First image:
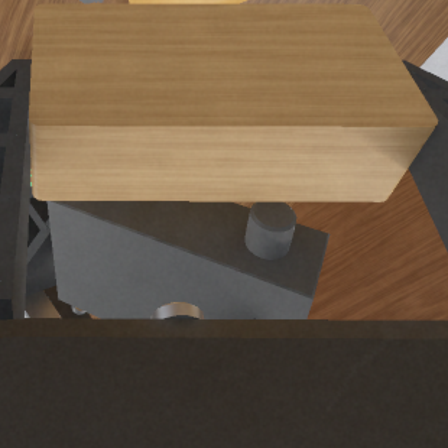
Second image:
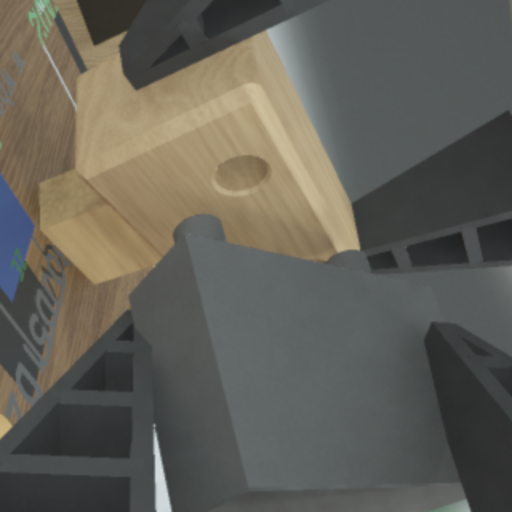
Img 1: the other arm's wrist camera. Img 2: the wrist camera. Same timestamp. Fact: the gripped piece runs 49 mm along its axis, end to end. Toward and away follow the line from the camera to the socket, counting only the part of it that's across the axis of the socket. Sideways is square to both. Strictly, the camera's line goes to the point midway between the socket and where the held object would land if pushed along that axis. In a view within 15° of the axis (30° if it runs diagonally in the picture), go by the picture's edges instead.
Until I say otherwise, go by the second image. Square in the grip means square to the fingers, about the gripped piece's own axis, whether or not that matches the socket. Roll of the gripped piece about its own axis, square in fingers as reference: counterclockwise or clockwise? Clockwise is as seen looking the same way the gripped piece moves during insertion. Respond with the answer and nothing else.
clockwise

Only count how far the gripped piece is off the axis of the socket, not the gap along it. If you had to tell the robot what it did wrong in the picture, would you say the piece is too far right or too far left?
I'd say it's too far left.

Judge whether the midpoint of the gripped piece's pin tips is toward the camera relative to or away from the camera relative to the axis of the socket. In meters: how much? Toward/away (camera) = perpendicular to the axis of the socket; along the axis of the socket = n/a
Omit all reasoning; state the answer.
toward, 0.0030 m

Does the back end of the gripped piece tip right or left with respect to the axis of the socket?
right

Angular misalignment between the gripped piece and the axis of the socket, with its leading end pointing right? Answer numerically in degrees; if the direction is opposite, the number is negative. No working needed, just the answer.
-8

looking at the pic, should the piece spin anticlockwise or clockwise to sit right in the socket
clockwise
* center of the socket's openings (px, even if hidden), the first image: (204, 168)
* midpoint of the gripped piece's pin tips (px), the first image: (184, 183)
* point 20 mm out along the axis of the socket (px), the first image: (188, 224)
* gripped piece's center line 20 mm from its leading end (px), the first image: (178, 246)
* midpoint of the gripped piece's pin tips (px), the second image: (275, 245)
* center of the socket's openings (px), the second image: (278, 230)
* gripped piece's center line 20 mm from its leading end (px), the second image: (305, 340)
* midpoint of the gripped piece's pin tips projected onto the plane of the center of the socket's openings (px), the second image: (271, 221)
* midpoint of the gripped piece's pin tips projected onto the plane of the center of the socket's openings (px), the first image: (188, 167)

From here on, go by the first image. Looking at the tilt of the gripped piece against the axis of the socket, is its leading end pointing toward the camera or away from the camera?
away
